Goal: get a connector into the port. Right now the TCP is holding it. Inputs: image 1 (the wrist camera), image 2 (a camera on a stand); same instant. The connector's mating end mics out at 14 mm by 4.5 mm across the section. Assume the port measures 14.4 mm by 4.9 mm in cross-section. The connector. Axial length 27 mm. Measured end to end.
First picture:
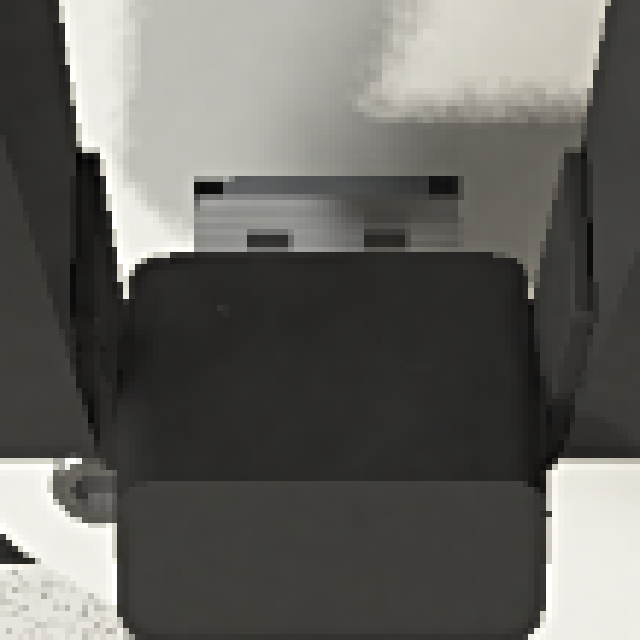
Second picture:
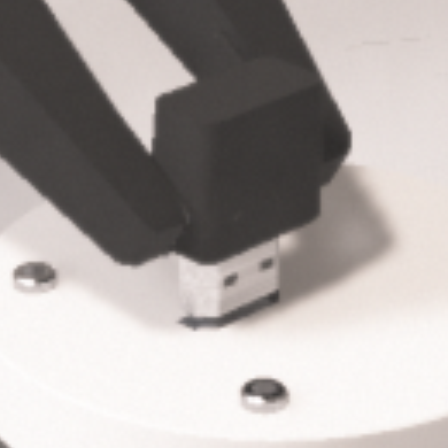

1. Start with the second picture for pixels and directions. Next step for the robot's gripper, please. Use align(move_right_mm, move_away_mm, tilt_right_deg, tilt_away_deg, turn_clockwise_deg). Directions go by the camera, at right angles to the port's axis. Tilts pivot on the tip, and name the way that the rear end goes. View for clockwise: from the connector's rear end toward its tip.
align(0.0, 0.0, 0, 0, 0)

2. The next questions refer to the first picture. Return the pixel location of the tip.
(326, 229)

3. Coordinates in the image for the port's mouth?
(326, 215)

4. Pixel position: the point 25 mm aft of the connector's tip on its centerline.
(331, 536)

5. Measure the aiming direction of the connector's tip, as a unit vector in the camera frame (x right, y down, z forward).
[0.01, -0.56, 0.83]

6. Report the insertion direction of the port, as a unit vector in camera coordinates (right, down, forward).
[0.01, -0.55, 0.84]

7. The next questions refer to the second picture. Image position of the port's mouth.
(234, 308)

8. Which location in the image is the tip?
(234, 298)

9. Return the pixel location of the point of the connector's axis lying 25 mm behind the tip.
(238, 104)

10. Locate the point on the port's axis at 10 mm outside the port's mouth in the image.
(235, 231)

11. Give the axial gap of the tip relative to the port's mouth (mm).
1.3 mm

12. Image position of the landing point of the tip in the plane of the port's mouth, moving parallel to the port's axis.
(234, 308)

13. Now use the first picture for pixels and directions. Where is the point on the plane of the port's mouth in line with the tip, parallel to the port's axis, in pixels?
(326, 215)

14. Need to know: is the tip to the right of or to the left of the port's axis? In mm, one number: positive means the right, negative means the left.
0.0
